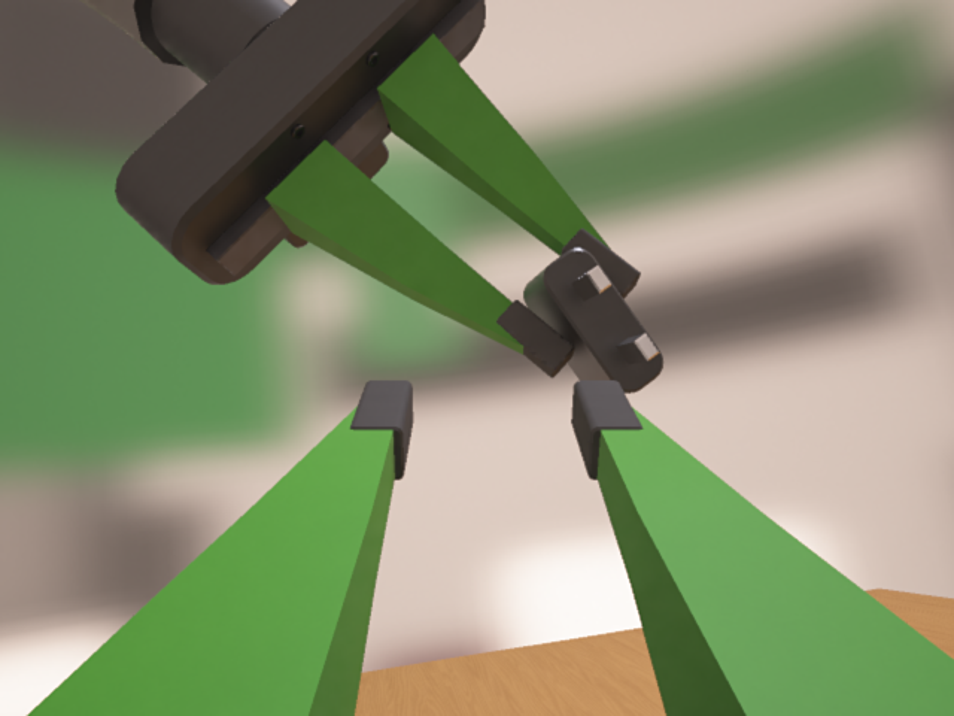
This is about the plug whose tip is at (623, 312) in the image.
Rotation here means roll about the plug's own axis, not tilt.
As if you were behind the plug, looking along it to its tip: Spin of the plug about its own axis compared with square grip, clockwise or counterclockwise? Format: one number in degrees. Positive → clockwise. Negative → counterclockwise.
-12
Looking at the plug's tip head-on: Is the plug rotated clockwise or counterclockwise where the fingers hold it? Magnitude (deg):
clockwise, 12 degrees
